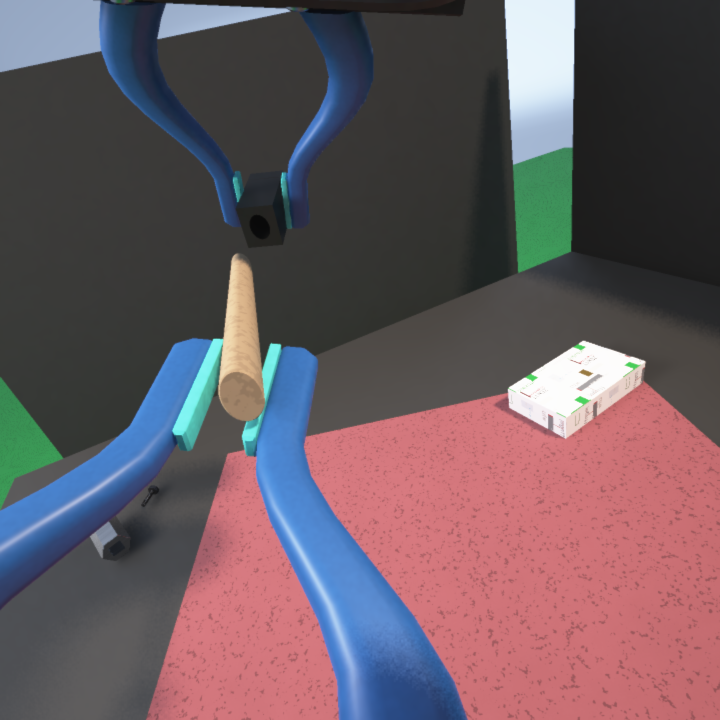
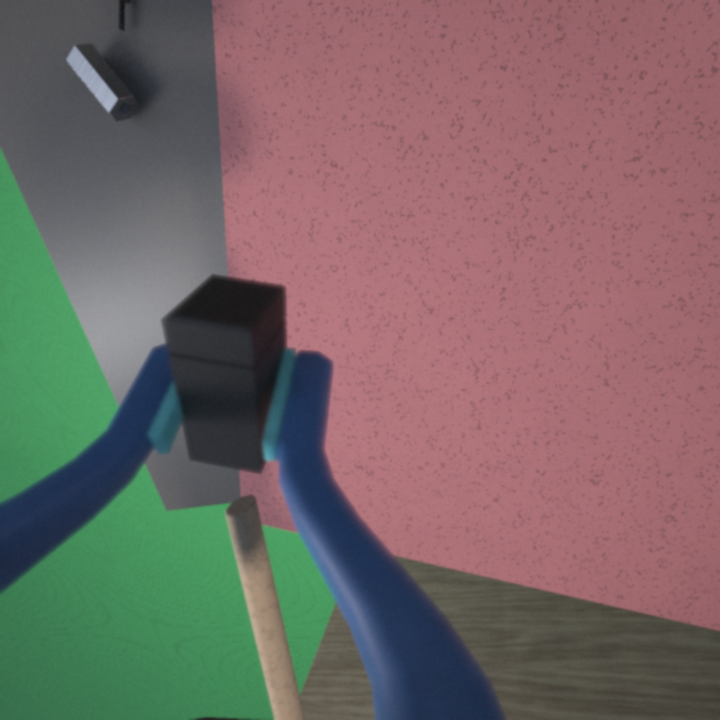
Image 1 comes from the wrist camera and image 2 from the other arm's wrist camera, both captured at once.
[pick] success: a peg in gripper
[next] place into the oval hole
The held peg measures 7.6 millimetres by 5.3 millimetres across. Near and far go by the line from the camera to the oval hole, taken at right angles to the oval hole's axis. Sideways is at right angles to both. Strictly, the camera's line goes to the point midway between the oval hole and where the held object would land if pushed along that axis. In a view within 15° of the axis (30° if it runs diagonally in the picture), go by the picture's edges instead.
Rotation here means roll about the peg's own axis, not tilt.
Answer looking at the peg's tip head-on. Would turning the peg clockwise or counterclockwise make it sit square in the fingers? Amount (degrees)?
counterclockwise, 20 deg
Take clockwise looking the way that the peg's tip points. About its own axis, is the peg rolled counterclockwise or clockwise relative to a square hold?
counterclockwise
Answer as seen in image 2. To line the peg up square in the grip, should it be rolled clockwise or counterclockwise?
counterclockwise
